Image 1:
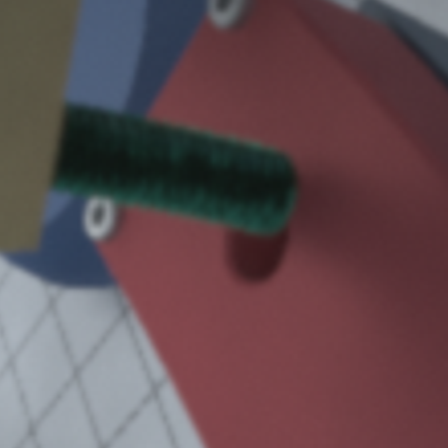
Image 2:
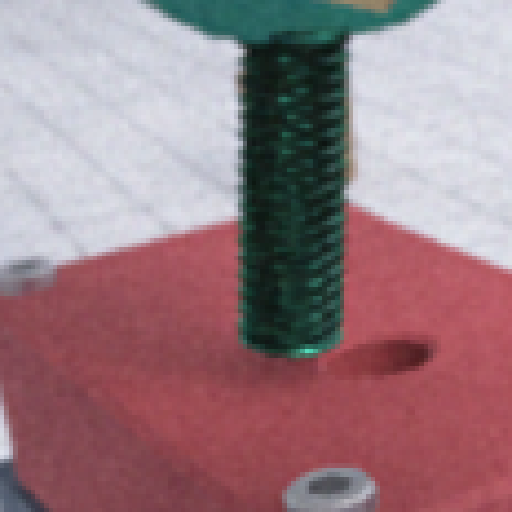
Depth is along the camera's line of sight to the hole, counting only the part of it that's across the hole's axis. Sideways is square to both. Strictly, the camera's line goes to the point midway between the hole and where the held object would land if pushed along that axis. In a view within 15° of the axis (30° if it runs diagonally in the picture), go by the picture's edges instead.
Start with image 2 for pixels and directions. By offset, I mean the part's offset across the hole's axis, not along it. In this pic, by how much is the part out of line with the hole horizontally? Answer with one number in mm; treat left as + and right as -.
+8 mm
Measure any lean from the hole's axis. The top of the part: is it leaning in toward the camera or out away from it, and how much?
In toward the camera, 2 degrees
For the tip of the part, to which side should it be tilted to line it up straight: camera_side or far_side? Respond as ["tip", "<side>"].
["tip", "camera_side"]
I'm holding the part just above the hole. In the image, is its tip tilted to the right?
No
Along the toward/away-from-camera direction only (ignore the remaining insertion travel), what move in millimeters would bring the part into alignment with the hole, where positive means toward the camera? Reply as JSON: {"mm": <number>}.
{"mm": -1}
